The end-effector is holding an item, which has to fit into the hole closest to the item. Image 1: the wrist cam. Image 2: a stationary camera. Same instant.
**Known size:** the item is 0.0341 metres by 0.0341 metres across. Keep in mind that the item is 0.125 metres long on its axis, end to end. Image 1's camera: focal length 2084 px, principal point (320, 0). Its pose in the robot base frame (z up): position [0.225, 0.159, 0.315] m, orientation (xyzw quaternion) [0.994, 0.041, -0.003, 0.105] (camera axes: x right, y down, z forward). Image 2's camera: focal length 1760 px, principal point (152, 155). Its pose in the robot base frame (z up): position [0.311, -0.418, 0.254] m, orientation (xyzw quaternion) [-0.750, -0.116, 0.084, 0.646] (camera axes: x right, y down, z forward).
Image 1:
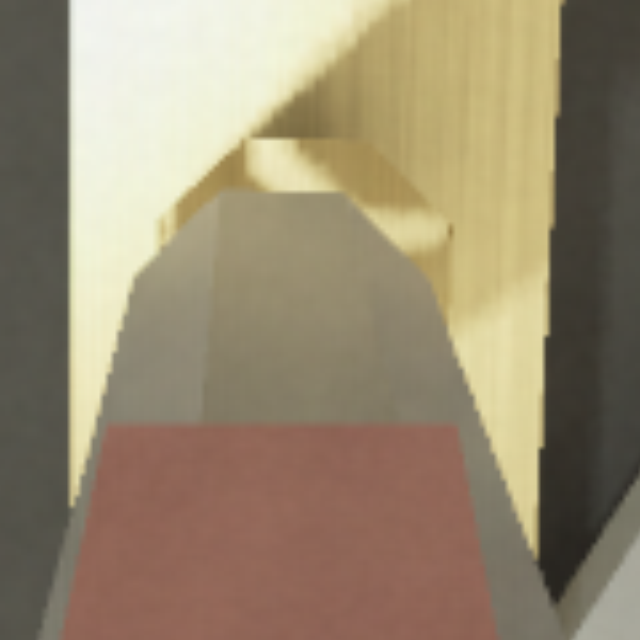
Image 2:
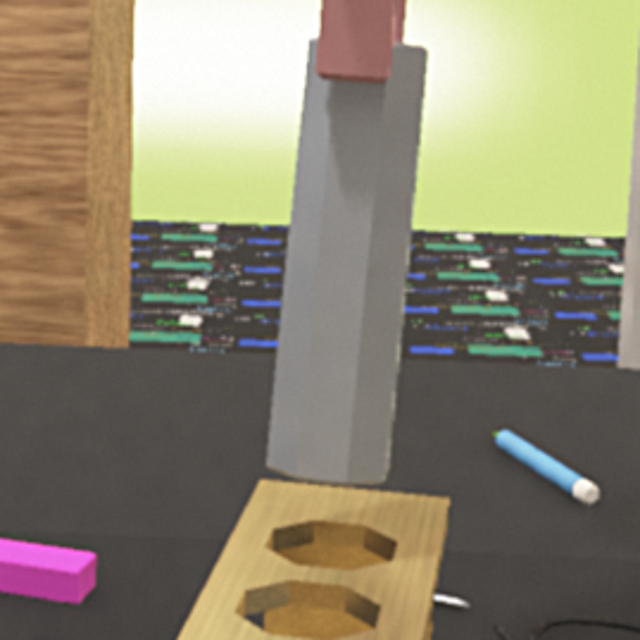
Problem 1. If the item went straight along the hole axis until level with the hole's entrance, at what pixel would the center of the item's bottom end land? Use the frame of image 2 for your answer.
(324, 542)
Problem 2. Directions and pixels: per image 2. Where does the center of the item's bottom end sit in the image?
(327, 471)
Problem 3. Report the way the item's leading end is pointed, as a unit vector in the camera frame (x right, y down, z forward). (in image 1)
[-0.03, -0.09, 1.00]
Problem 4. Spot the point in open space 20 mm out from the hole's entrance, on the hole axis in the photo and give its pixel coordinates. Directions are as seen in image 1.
(299, 338)
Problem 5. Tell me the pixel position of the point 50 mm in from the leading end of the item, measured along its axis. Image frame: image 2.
(344, 300)
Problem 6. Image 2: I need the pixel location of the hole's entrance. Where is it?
(331, 544)
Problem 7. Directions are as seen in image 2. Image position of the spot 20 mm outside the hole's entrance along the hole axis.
(334, 478)
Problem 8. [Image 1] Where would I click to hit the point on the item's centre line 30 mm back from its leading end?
(284, 406)
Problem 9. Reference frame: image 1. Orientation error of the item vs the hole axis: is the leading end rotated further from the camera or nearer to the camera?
further
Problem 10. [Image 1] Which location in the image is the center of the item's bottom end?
(280, 333)
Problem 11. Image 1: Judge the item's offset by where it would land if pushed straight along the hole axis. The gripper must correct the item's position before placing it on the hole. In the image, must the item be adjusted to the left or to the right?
To the right
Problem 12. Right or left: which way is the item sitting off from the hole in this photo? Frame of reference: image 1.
left
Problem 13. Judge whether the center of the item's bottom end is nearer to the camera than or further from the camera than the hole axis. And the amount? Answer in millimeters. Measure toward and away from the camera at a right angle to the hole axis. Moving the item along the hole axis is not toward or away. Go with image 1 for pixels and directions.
nearer, 1 mm
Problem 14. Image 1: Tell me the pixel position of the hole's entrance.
(303, 280)
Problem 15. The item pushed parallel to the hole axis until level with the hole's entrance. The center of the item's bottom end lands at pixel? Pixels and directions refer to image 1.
(285, 271)
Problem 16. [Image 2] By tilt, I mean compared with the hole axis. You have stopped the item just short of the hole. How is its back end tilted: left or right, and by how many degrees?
Right, 3°
